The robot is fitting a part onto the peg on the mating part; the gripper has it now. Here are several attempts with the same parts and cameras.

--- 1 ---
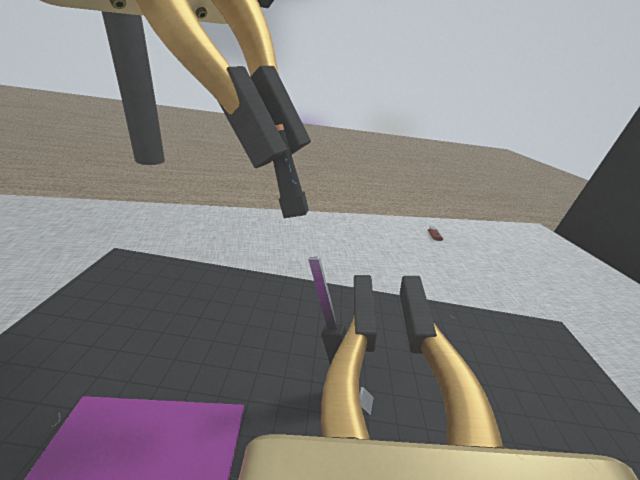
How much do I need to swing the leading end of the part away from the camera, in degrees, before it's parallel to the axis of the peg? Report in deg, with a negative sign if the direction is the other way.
2.6

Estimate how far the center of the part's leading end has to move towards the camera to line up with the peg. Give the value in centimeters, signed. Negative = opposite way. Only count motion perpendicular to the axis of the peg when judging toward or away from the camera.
-0.3

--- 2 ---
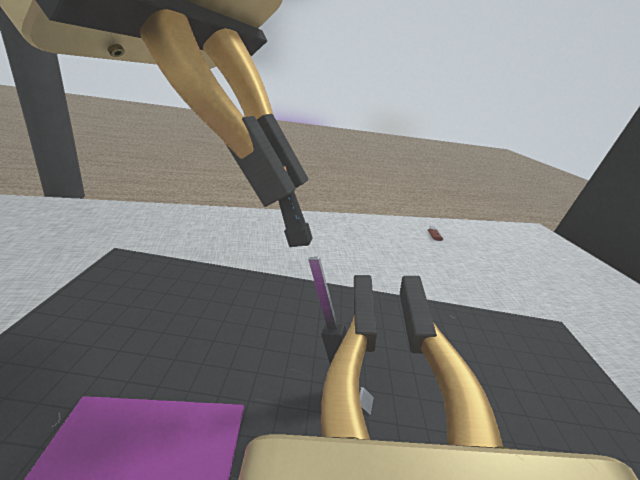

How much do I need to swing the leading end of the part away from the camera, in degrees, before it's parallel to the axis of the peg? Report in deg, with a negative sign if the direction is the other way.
-2.3

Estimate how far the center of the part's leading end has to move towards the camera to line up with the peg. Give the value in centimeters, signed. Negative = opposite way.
0.2

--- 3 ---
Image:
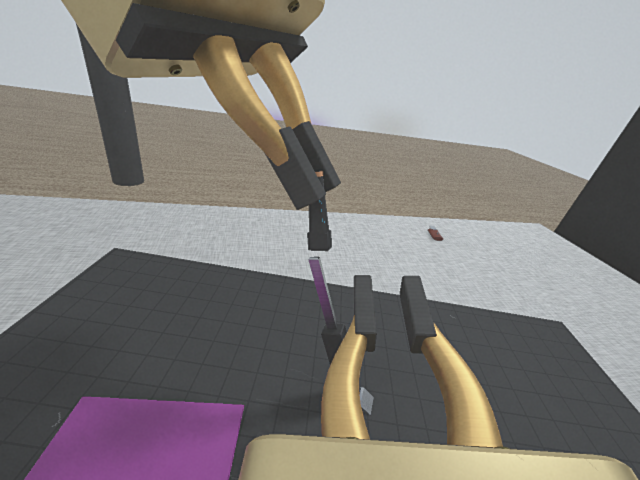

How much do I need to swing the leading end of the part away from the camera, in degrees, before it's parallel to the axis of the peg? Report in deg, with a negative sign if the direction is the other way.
9.5

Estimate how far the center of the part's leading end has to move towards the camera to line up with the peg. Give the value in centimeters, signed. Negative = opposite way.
0.2

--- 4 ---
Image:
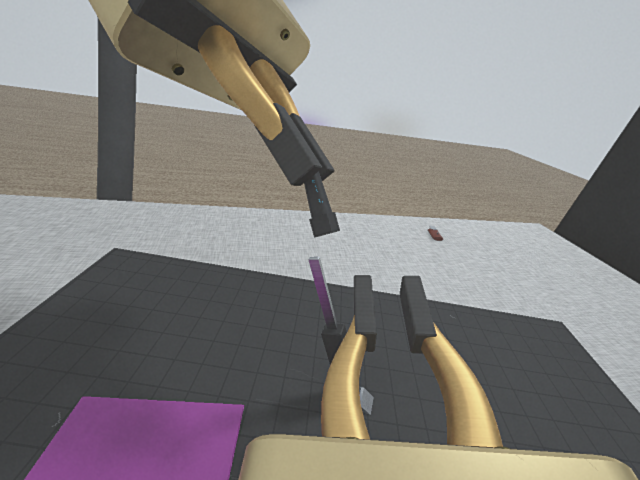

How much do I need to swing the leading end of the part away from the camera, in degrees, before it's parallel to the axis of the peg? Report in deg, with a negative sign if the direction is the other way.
22.9

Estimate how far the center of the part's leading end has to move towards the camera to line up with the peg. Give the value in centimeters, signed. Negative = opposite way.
-0.7
